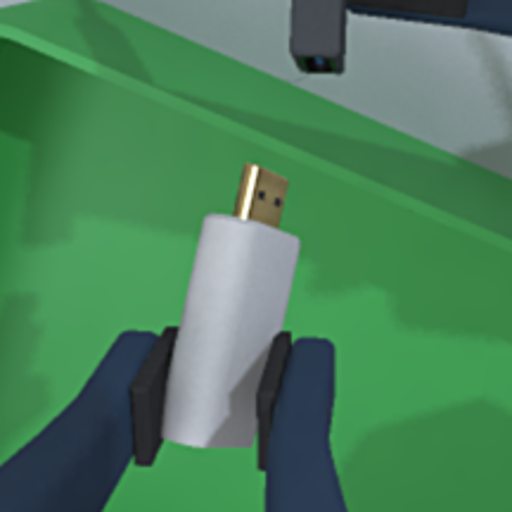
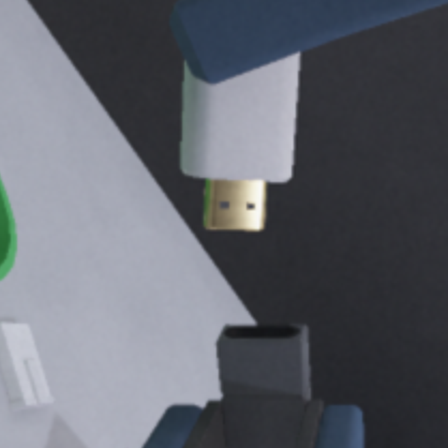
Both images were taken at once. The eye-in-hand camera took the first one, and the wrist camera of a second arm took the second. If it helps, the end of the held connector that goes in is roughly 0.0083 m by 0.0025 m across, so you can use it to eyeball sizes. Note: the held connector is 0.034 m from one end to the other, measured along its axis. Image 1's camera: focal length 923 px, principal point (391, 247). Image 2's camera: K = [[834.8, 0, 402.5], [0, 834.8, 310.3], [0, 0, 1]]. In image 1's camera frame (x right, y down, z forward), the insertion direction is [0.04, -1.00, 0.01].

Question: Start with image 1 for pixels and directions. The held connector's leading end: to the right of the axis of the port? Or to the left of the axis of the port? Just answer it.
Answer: left

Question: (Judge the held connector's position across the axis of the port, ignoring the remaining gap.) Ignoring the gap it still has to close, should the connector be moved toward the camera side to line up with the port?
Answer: Yes

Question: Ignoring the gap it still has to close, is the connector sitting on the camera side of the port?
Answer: No

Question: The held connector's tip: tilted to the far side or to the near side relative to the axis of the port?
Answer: far side

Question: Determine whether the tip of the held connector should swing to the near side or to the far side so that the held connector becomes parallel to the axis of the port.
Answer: near side

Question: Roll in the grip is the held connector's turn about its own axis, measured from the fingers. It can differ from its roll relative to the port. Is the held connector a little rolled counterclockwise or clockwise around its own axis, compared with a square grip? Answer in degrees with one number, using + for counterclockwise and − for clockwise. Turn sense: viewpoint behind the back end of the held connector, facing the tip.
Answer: +27

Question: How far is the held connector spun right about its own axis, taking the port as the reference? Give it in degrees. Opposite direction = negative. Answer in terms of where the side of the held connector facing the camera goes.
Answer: -27

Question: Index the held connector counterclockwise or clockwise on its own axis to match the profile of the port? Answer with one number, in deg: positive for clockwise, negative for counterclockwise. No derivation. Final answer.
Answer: +27

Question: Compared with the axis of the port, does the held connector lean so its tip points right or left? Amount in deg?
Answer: 10° right

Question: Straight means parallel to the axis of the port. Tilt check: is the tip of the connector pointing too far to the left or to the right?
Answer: right
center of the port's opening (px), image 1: (318, 64)
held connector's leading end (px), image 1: (267, 171)
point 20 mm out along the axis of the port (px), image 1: (311, 231)
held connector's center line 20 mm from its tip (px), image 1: (232, 330)
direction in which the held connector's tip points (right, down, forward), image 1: [0.20, -0.97, 0.11]
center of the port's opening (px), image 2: (262, 332)
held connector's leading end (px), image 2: (234, 228)
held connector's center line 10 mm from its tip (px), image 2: (237, 154)
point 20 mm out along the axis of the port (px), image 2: (252, 188)
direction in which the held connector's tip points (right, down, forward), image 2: [-0.10, 0.97, 0.24]
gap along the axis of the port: 12.7 mm
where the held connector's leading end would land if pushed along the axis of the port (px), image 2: (241, 313)
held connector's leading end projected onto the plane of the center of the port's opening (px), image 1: (271, 69)
